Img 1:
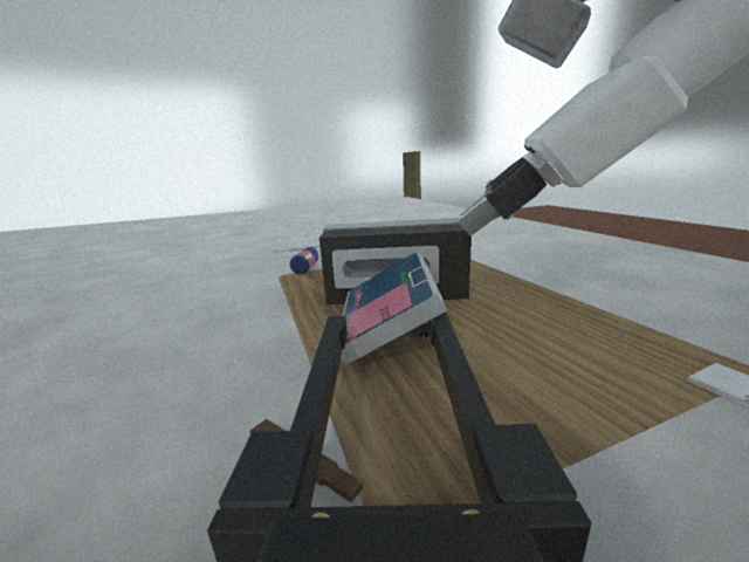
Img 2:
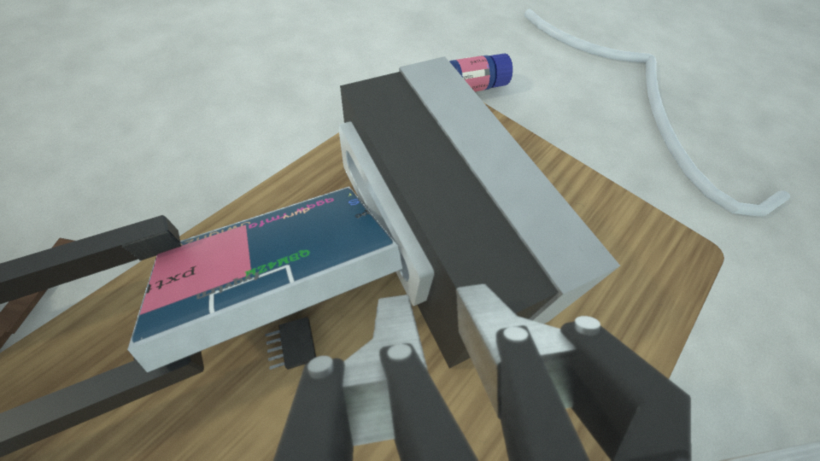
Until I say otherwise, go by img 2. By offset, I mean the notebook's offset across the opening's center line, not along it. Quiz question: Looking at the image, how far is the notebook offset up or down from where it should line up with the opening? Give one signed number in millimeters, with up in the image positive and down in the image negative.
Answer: -3.6 mm

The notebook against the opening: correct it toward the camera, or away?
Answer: toward the camera

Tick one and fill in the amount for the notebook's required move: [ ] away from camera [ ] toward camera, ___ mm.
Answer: Toward camera, 6.6 mm

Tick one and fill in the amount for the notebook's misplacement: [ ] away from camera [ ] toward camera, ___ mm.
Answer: Away from camera, 6.6 mm
